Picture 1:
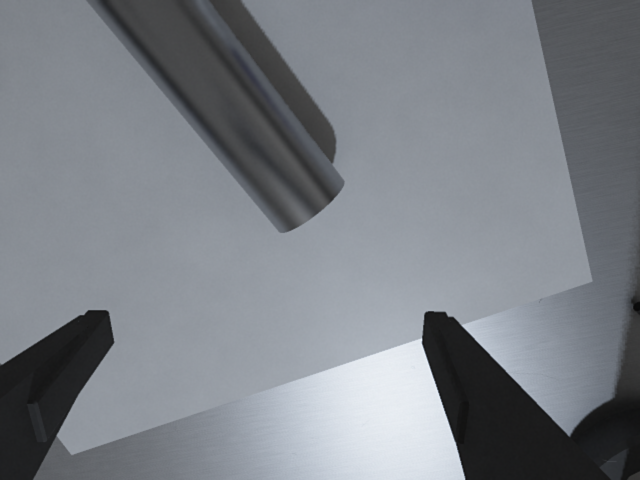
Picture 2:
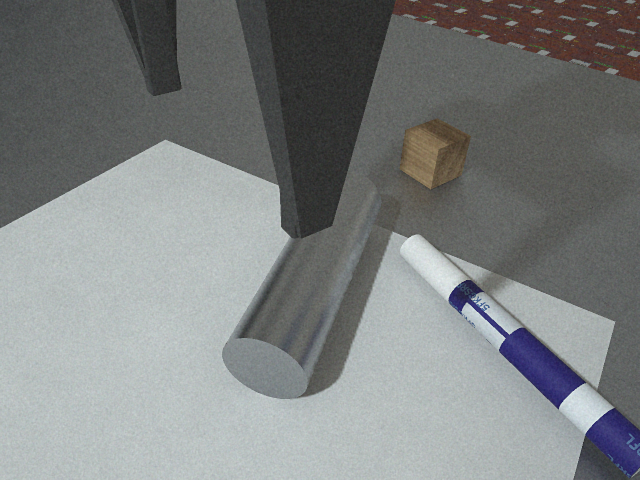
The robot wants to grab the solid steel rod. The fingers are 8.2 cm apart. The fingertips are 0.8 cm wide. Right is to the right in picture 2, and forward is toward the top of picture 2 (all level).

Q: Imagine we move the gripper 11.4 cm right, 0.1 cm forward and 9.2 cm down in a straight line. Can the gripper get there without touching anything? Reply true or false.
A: true
